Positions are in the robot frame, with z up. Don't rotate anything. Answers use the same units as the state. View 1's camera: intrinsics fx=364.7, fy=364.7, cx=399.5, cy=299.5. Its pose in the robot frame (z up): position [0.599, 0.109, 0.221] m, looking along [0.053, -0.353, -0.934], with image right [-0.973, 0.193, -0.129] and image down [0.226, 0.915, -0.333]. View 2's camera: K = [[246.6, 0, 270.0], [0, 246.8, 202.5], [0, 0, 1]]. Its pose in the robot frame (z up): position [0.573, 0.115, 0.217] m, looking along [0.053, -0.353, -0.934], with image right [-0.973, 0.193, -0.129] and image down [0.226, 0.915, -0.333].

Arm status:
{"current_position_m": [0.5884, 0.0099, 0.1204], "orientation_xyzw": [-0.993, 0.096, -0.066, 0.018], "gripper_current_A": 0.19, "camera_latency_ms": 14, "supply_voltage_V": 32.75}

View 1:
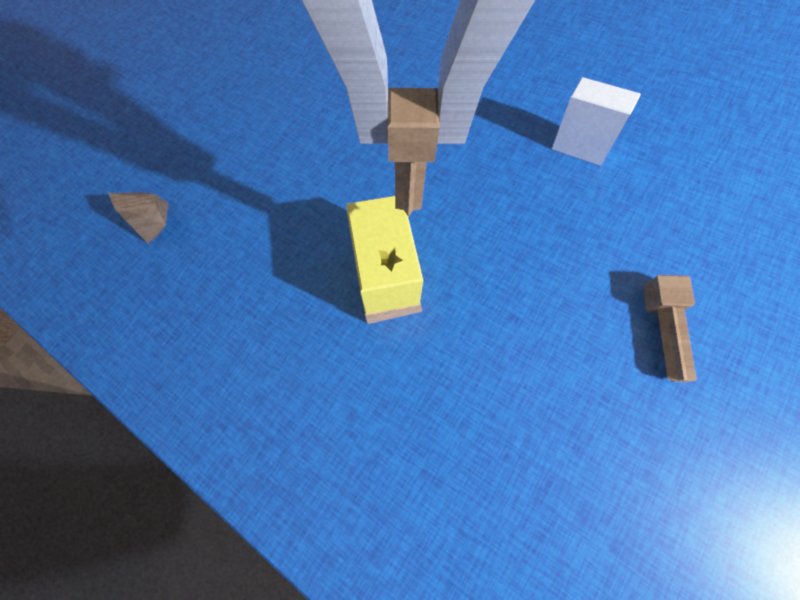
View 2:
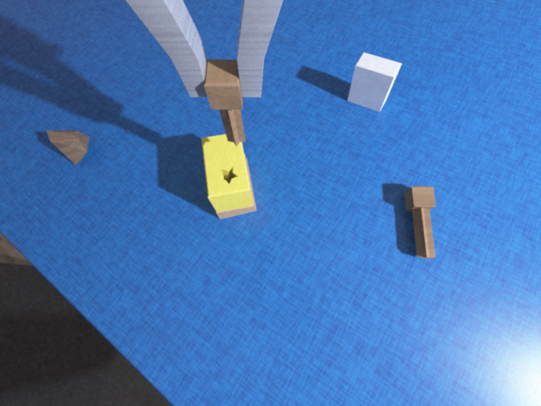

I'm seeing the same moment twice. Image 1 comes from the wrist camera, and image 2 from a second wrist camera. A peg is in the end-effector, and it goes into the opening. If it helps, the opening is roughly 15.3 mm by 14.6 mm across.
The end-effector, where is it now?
[0.5884, 0.0099, 0.1204]
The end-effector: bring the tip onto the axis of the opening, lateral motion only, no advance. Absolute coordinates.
[0.6003, 0.0217, 0.1220]
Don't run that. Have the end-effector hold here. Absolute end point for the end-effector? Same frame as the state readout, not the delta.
[0.5884, 0.0099, 0.1204]
